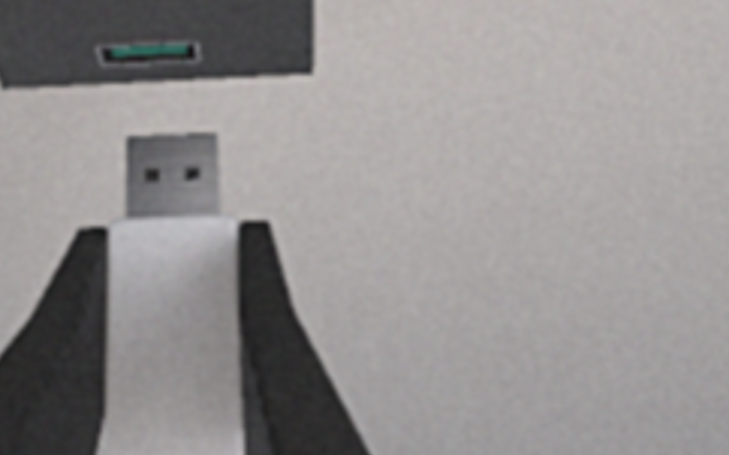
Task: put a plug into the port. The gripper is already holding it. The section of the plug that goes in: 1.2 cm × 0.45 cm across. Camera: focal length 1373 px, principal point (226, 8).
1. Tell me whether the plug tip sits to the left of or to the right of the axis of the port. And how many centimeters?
right, 0.3 cm
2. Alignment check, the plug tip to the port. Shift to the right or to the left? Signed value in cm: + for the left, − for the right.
+0.3
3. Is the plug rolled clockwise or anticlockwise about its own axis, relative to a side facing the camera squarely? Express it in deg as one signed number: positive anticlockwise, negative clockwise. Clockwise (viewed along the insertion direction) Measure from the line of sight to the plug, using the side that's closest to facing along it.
+4
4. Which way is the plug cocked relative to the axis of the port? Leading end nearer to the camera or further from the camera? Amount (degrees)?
0 deg
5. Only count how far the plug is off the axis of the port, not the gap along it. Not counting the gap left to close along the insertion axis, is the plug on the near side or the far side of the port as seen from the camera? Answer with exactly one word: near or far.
far
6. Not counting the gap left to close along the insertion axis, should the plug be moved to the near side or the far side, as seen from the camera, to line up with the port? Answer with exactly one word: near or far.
near
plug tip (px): (173, 140)
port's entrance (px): (148, 53)
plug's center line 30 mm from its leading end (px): (175, 370)
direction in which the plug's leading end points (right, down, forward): [-0.03, -0.87, 0.50]
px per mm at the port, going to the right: 7.6
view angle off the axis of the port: 62 deg
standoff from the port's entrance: 1.0 cm
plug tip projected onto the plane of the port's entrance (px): (172, 68)
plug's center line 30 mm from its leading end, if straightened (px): (175, 370)
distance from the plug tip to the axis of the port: 0.5 cm
